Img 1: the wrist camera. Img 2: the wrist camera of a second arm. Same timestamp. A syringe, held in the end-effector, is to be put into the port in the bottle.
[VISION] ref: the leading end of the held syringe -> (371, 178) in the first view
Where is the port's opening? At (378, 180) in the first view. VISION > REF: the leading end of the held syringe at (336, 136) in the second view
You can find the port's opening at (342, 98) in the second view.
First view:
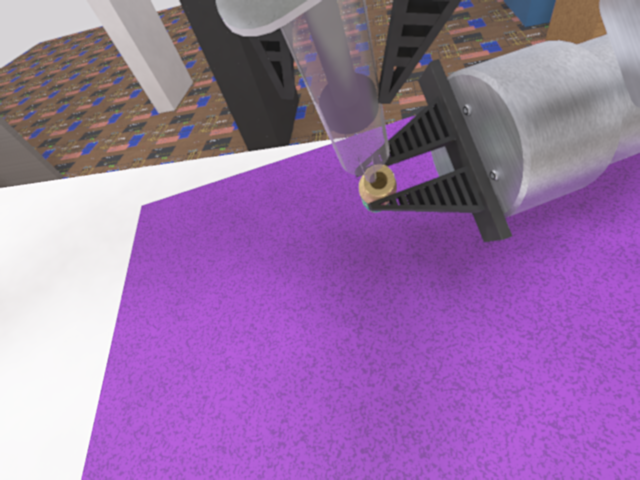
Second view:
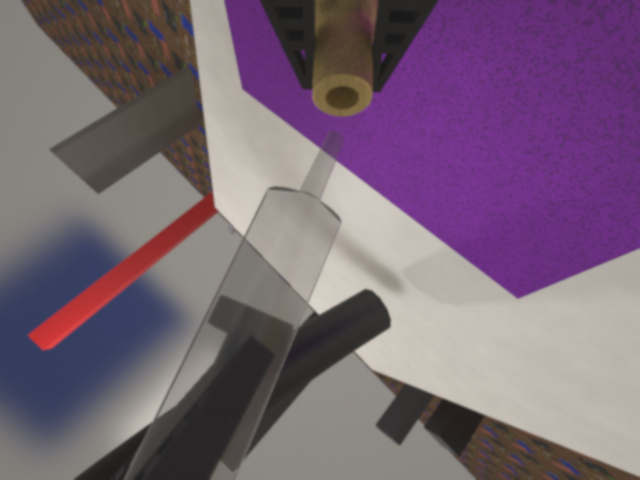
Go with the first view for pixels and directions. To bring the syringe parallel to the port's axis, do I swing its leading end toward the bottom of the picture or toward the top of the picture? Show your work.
Leading end at (371, 178)
50 mm back along its center line: (348, 101)
If it were straight, that would be at (370, 152)
The difference has a component of 55.1 px toward the top of the picture
At about 3.44 px/mm, that's 55.1 / 3.44 = 16.0 mm
Its back end leans asin(16.0 / 50) = 19° that way, so its leading end points toward the bottom of the picture
=> Up
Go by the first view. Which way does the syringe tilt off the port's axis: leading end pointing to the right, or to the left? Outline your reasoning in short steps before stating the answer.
Leading end at (371, 178)
50 mm back along its center line: (348, 101)
If it were straight, that would be at (370, 152)
The difference has a component of 22.9 px to the left
At about 3.42 px/mm, that's 22.9 / 3.42 = 6.7 mm
Its back end leans asin(6.7 / 50) = 8° that way, so its leading end points to the right
=> Right
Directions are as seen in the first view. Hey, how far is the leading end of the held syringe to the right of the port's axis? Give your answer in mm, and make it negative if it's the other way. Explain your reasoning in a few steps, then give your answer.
Leading end at (371, 178), port at (378, 180)
Gap along the axis ≈ 8.9 mm
Pushed straight in, it lands at (371, 180)
Its miss has a component of 7.3 px to the left
Scale that way ≈ 2.18 px/mm
Offset = 7.3 / 2.18 = 3.3 mm
=> -3.3
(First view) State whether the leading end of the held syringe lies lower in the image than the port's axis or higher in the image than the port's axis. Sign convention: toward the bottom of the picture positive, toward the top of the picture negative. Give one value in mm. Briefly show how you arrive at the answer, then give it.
Leading end at (371, 178), port at (378, 180)
Gap along the axis ≈ 8.9 mm
Pushed straight in, it lands at (371, 180)
Its miss has a component of 0.1 px toward the bottom of the picture
Scale that way ≈ 2.16 px/mm
Offset = 0.1 / 2.16 = 0.0 mm
=> 0.0
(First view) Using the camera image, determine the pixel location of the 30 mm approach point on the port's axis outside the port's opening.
(380, 169)
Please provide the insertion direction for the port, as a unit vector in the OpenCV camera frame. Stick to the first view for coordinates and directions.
[0.16, -0.04, 0.99]
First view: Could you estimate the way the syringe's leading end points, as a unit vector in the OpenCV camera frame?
[0.28, 0.29, 0.92]
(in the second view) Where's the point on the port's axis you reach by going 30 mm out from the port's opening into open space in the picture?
(339, 210)
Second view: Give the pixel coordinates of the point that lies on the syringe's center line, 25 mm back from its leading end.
(296, 224)
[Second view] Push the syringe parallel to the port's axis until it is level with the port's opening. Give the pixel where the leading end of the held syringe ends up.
(337, 106)
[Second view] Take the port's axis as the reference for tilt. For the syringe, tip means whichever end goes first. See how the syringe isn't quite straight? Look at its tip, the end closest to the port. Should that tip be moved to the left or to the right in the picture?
Left
